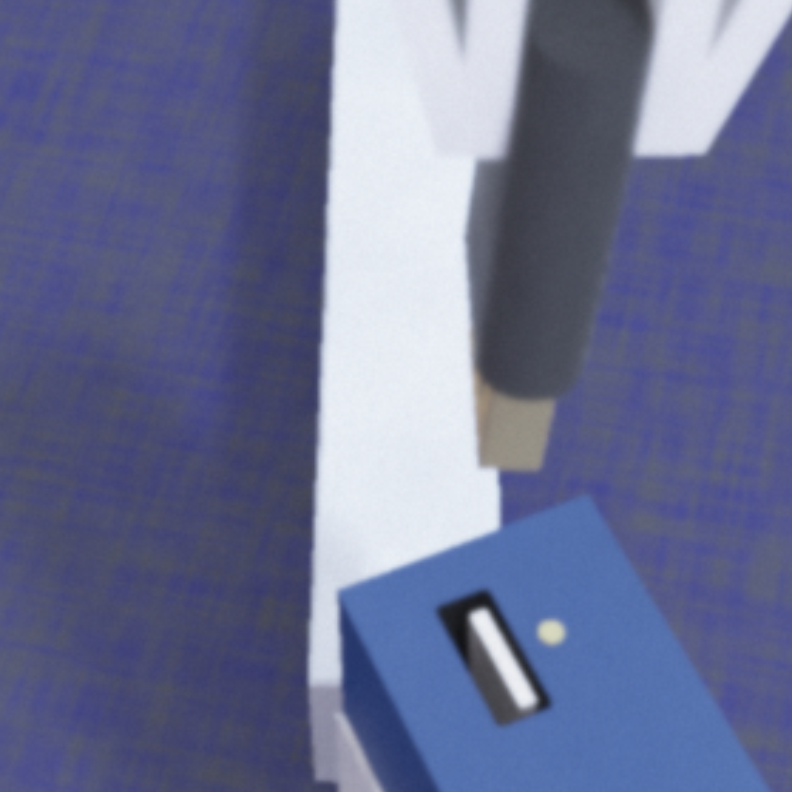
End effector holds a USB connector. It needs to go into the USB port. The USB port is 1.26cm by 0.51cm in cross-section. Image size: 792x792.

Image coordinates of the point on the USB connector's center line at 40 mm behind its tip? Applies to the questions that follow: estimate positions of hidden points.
(575, 19)
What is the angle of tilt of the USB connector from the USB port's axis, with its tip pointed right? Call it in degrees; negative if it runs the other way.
-4.7
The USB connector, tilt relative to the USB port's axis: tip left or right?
left
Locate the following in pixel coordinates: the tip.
(503, 401)
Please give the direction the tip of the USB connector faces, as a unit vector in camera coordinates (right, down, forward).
[-0.03, 0.60, 0.80]
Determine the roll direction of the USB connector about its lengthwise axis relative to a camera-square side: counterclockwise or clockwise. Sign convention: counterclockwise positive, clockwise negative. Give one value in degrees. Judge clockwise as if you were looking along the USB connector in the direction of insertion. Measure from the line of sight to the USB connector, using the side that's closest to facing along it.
+12.7
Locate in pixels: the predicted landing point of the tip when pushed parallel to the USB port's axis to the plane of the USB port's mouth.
(492, 665)
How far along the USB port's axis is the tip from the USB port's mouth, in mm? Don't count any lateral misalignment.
36.3 mm
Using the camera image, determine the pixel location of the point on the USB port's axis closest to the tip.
(504, 392)
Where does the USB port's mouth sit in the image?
(493, 656)
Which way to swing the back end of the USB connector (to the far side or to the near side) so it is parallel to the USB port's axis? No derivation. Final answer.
far side
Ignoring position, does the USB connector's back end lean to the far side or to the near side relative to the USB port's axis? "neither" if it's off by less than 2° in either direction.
near side
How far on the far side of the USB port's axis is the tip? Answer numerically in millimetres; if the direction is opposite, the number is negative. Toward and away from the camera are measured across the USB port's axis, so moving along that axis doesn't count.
-0.8
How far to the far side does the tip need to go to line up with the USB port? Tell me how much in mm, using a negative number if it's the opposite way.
+0.8
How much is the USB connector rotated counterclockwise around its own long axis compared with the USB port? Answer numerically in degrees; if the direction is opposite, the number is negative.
-21.9
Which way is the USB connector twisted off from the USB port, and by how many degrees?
Clockwise, 21.9°
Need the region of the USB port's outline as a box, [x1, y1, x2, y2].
[432, 586, 555, 729]
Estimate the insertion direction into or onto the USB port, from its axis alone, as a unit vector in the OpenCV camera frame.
[0.05, 0.64, 0.76]
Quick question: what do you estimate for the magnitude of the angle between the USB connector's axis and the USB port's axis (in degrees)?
5.4°
